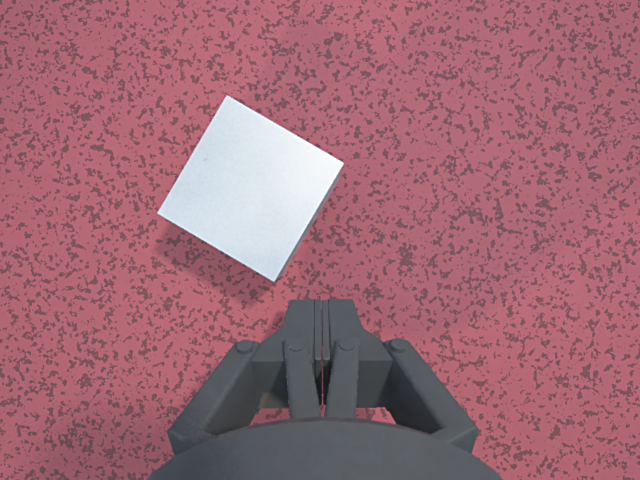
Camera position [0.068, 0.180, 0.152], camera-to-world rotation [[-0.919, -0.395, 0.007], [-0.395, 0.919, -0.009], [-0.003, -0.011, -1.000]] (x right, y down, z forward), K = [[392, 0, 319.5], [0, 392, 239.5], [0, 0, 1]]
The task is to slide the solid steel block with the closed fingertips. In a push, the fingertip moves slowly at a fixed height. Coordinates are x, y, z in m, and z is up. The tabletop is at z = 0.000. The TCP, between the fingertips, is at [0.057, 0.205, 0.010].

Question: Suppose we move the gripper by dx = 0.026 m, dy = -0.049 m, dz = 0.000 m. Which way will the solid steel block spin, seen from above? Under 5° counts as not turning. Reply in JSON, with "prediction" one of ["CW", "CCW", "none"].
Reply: {"prediction": "CCW"}
